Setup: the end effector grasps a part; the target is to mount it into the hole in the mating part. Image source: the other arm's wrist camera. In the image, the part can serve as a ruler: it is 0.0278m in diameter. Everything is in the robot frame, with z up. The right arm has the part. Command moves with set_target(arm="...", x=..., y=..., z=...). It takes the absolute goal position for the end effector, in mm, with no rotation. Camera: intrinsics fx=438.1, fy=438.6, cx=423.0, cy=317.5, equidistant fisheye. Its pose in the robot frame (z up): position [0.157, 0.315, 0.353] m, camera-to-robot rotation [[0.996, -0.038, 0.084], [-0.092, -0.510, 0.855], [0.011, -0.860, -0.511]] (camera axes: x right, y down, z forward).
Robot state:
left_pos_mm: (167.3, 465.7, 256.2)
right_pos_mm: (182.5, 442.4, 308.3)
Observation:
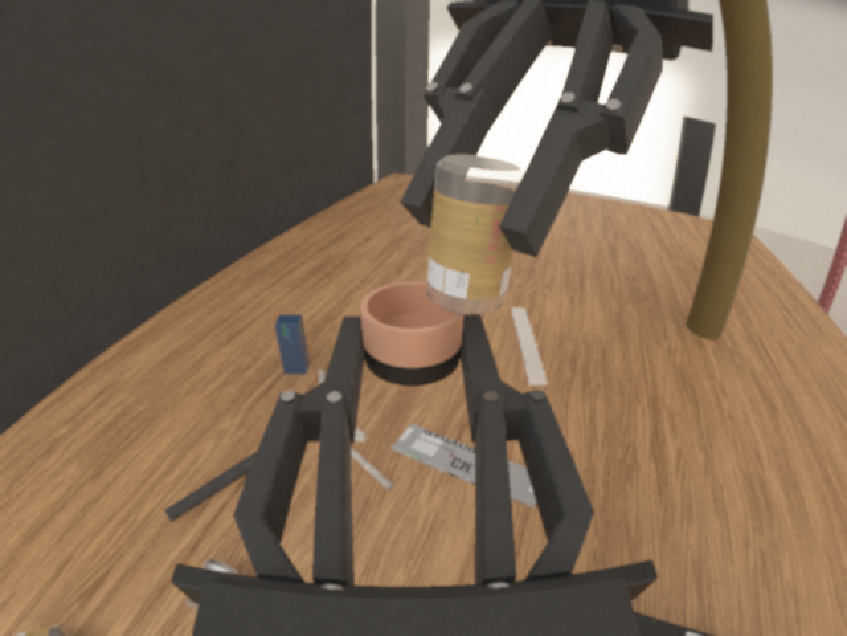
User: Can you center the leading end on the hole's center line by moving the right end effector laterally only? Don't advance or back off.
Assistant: set_target(arm="right", x=164.8, y=454.3, z=308.4)
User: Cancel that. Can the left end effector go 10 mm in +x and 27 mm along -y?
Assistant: set_target(arm="left", x=177.3, y=438.7, z=256.2)
